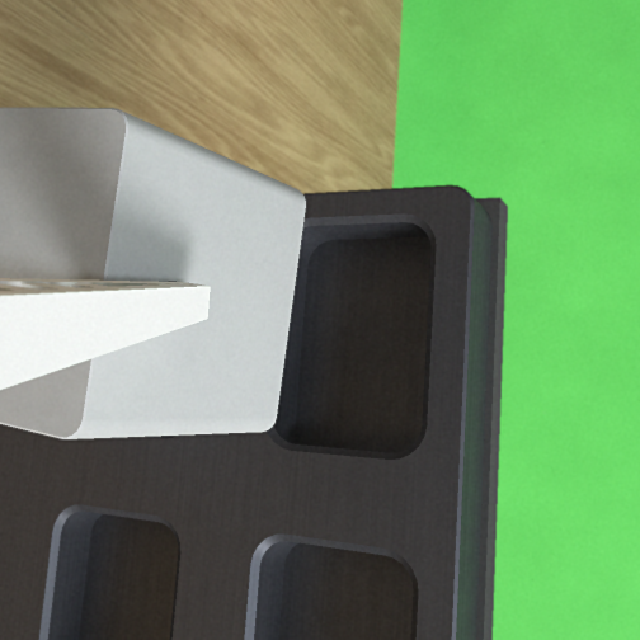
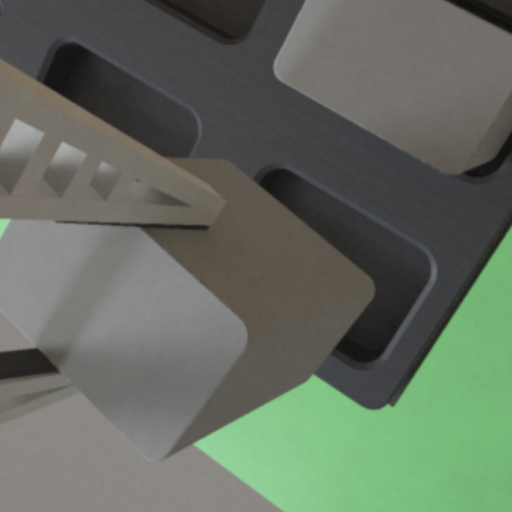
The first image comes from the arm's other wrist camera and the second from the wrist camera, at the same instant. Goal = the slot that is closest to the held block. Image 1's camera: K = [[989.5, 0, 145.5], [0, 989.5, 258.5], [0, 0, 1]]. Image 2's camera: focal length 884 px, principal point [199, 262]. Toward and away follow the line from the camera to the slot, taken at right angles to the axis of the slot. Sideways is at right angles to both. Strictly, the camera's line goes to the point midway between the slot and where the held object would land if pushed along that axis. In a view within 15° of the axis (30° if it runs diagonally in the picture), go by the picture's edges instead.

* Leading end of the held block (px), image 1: [223, 302]
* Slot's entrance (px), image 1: [347, 332]
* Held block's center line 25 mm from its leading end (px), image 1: [151, 288]
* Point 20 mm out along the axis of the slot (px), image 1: [312, 316]
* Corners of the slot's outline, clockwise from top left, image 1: [285, 225], [430, 219], [418, 454], [267, 441]
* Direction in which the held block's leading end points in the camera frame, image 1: [0.54, 0.13, 0.83]
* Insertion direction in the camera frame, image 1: [0.53, 0.23, 0.82]
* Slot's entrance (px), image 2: [319, 266]
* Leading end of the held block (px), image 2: [260, 270]
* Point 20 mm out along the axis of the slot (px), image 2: [296, 279]
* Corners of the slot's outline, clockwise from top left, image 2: [269, 159], [440, 262], [370, 374], [211, 269]
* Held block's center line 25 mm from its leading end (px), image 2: [203, 283]
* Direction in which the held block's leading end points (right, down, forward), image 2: [0.48, -0.09, 0.87]
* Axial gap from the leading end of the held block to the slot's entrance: 47.3 mm
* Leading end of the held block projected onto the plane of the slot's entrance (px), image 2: [322, 241]
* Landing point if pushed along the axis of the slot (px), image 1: [320, 342]
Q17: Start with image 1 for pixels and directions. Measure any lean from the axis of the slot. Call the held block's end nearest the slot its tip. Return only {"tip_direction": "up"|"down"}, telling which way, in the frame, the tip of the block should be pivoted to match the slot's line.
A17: {"tip_direction": "down"}
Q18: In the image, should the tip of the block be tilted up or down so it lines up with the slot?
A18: down
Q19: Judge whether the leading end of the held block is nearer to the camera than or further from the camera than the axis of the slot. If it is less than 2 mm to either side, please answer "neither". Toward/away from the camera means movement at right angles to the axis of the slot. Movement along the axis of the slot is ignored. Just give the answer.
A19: Further
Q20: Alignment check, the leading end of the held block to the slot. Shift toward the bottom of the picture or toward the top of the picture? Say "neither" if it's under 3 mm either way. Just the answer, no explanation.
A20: Up
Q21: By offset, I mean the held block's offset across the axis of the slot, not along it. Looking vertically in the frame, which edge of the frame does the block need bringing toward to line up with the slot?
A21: The top edge
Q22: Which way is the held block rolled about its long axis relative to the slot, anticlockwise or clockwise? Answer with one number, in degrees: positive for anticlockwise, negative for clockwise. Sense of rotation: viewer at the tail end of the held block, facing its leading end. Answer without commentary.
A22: -6
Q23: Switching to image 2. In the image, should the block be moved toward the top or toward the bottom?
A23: Bottom
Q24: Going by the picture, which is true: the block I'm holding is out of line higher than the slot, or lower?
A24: higher
